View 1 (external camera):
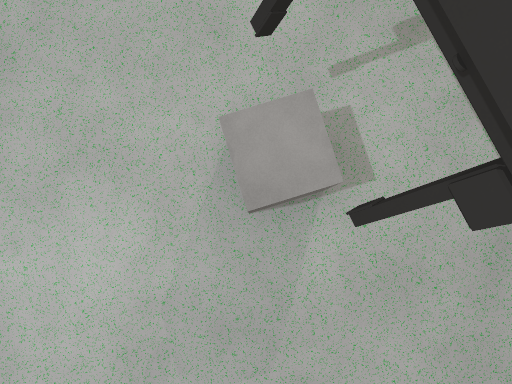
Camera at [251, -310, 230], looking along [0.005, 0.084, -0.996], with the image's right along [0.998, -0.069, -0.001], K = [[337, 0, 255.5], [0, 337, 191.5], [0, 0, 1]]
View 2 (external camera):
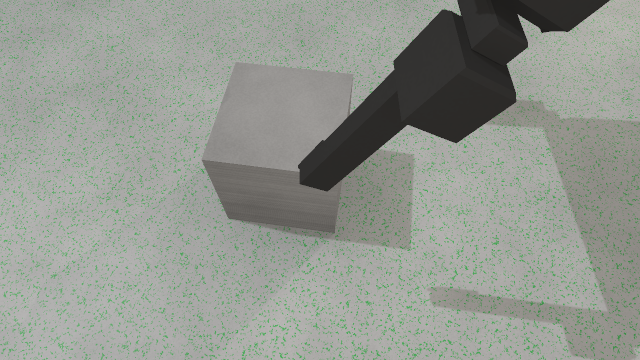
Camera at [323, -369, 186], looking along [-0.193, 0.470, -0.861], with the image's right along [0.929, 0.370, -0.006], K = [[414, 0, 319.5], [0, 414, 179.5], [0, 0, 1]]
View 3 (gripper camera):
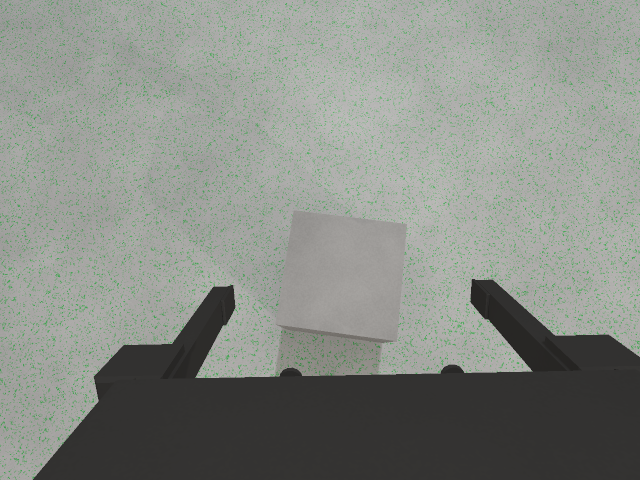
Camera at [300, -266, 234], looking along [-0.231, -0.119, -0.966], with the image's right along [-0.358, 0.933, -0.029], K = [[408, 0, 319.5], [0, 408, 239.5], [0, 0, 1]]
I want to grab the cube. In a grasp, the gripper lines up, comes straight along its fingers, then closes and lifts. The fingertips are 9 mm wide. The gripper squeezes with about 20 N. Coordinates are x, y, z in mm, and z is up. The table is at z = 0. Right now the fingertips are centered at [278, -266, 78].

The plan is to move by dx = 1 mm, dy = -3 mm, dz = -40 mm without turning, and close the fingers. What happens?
It's held firmly, and lifts cleanly.

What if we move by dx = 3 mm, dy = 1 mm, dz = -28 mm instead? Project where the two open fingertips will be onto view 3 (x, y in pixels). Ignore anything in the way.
[247, 311] and [449, 306]

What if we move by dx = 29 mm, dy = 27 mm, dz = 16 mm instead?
[263, 404] and [546, 399]

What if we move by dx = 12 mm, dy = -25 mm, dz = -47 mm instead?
[199, 313] and [381, 309]

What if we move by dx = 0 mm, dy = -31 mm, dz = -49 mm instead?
[200, 286] and [378, 281]
